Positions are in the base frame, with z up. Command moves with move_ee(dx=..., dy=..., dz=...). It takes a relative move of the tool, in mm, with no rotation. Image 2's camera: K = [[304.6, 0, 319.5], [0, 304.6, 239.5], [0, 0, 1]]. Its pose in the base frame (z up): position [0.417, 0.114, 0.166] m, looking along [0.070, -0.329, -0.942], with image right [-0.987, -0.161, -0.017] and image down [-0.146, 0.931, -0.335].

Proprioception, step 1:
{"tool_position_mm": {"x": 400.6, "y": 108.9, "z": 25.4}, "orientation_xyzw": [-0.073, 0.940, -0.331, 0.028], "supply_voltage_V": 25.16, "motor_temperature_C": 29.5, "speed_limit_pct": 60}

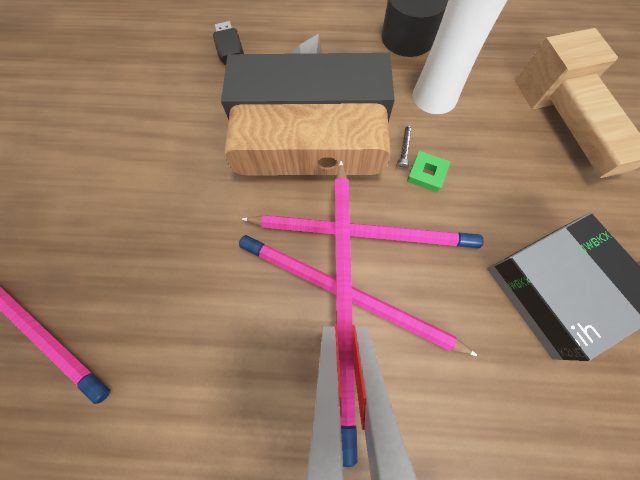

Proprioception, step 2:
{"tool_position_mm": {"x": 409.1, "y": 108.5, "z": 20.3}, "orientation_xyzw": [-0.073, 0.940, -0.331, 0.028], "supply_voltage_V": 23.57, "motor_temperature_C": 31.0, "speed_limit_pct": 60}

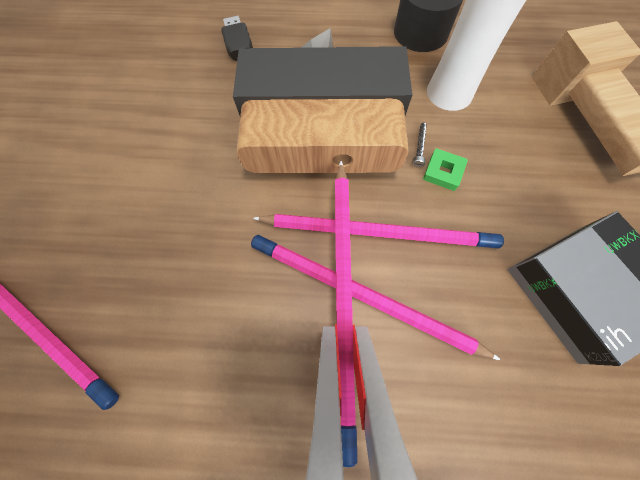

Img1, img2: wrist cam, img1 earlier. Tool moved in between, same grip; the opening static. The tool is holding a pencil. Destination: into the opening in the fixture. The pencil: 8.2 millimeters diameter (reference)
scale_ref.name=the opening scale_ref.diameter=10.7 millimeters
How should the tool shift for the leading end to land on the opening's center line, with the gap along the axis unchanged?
move_ee(dx=-0.8, dy=-0.1, dz=-1.8)
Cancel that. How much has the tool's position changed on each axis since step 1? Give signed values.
{"x": 8.5, "y": -0.4, "z": -5.1}
